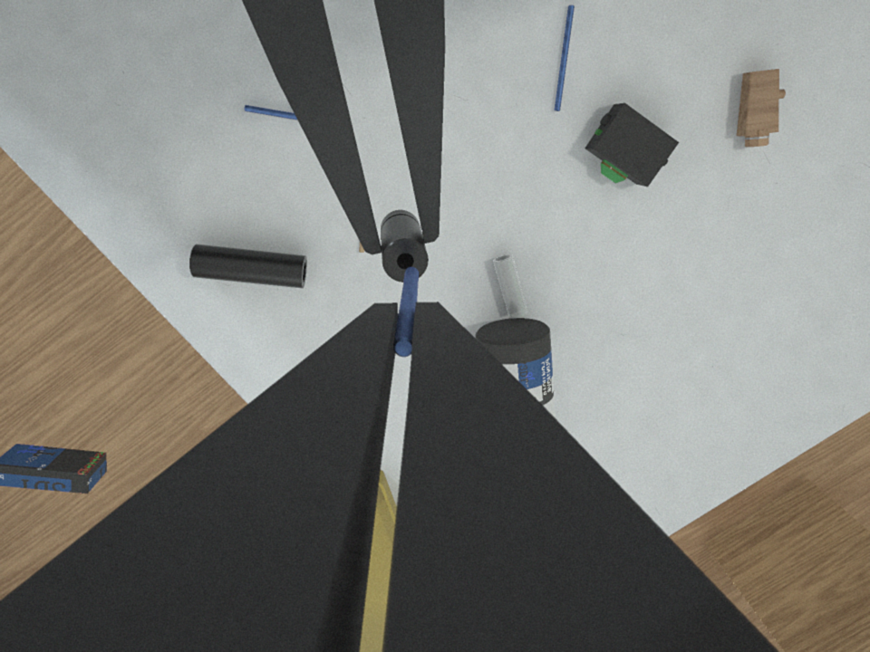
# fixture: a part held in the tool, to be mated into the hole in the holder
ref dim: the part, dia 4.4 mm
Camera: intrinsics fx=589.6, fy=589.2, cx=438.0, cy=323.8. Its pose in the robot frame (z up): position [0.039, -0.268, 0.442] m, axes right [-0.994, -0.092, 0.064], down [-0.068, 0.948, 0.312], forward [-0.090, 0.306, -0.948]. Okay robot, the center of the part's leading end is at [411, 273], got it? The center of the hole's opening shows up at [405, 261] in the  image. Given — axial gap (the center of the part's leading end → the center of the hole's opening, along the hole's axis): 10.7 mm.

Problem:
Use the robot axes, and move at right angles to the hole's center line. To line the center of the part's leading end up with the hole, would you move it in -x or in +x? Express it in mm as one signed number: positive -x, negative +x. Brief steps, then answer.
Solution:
Move right ≈ -1.4 mm, along [-0.97, -0.24, -0.02]
Move away from the camera ≈ -0.6 mm, along [-0.23, 0.96, -0.13]
x: -1.4 × -0.97 + -0.6 × -0.23 = 1.5 mm
Answer: -1.5
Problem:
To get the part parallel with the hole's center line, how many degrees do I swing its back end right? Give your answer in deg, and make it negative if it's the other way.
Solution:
4
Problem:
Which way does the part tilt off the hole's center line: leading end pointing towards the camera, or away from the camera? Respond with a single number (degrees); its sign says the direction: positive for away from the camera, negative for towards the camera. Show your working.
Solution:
If it were straight, the part would be seen about 21° from end-on
It's seen about 13° from end-on
Its back end leans 21 - 13 = 8° towards the camera, so its leading end points away from the camera
Answer: 8
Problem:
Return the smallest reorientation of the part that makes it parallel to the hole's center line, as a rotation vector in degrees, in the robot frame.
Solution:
[-7, -6, 0]
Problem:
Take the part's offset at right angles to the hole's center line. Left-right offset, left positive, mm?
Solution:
-1.4 mm
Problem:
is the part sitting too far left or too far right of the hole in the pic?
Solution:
too far right
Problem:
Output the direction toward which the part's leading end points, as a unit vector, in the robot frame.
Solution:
[-0.05, 0.00, -1.00]
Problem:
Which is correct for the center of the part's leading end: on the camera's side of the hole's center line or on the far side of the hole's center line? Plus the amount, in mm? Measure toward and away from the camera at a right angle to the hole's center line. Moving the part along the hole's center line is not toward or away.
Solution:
Far side, 0.6 mm
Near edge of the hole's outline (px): [403, 253]
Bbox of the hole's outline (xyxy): [396, 252, 414, 269]
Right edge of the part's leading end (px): [417, 272]
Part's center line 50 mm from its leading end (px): [406, 321]
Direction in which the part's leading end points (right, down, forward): [-0.02, -0.31, 0.95]
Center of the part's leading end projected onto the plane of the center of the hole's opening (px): [409, 262]
